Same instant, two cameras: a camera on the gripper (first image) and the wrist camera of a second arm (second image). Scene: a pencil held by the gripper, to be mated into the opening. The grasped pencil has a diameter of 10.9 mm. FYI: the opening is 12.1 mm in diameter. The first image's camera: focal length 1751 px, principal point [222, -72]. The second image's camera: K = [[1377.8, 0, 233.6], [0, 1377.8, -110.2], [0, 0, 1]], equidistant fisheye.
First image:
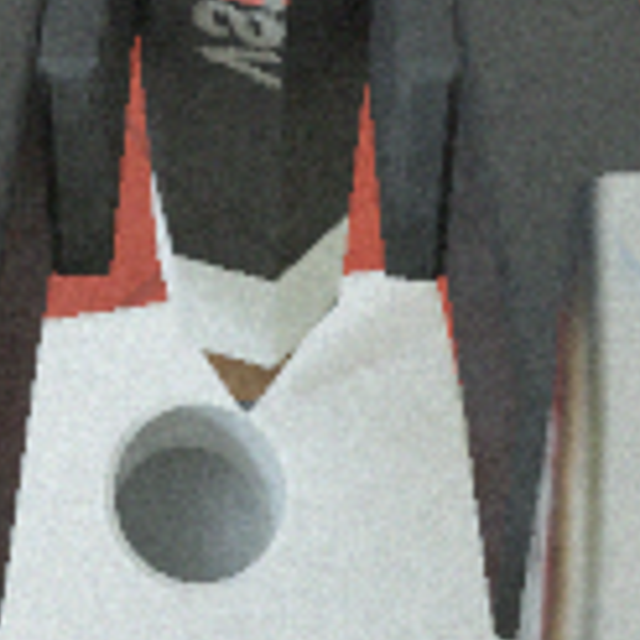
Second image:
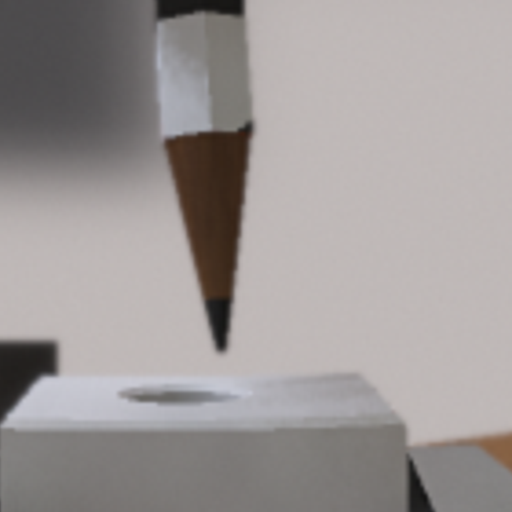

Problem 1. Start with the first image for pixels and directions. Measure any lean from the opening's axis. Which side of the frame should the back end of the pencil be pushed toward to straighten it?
Right

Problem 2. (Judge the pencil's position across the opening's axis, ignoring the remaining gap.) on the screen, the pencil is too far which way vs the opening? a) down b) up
b

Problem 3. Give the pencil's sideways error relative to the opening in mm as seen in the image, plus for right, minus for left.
+3.0 mm

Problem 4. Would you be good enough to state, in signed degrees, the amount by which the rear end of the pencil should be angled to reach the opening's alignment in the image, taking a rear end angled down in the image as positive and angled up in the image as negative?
+9°

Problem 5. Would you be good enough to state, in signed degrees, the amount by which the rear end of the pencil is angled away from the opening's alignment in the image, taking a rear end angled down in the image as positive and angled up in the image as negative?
-9°
